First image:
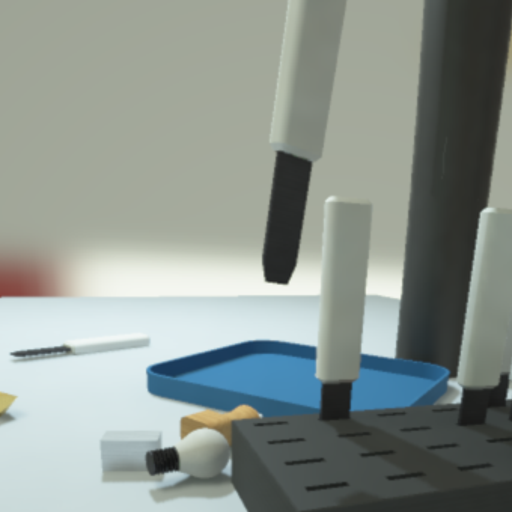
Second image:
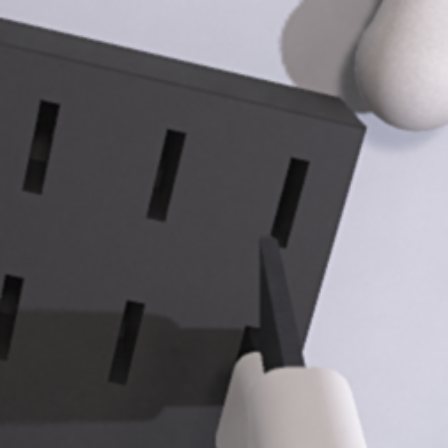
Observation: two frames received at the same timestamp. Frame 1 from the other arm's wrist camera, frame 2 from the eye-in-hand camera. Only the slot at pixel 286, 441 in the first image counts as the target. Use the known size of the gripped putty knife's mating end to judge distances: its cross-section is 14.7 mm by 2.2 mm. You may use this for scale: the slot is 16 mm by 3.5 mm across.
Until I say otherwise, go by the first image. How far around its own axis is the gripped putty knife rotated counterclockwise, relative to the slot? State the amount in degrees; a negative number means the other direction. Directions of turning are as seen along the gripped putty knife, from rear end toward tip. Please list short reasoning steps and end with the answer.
Across its tip, its midline runs from (265, 282) to (286, 285)
Matched to the slot, that would run from (263, 281) to (288, 286)
So it's rolled about 15° counterclockwise
Answer: 15
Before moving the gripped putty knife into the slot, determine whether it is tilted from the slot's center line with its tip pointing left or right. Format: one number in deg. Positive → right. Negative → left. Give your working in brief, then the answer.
Tip at (276, 283)
50 mm back along its center line: (296, 144)
If it were straight, that would be at (280, 140)
The difference has a component of 16.9 px right
At about 2.79 px/mm, that's 16.9 / 2.79 = 6.1 mm
Its rear end leans asin(6.1 / 50) = 7° that way, so its tip points left
Answer: -7
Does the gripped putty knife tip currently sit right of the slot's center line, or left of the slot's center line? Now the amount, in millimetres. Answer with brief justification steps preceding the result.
Tip at (276, 283), slot at (286, 441)
Gap along the axis ≈ 62.1 mm
Pushed straight in, it lands at (272, 433)
Its miss has a component of 14.7 px left
Scale that way ≈ 2.4 px/mm
Offset = 14.7 / 2.4 = 6.1 mm
Answer: left, 6.1 mm
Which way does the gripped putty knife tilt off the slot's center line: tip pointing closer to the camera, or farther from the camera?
closer
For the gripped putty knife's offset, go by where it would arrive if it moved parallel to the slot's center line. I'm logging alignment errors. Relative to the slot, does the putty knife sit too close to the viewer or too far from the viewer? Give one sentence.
It sits too far from the viewer.
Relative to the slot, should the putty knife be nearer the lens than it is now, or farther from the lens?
Nearer
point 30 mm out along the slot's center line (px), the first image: (289, 370)
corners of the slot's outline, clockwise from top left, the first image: (266, 441), (303, 438), (306, 440), (269, 444)
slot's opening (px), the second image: (166, 176)
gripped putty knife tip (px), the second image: (263, 269)
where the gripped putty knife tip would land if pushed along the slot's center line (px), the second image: (224, 169)
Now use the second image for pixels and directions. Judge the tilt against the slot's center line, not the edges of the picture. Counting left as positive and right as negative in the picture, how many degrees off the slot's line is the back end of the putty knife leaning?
2°
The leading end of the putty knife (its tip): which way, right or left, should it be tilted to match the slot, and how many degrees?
Left, 2°
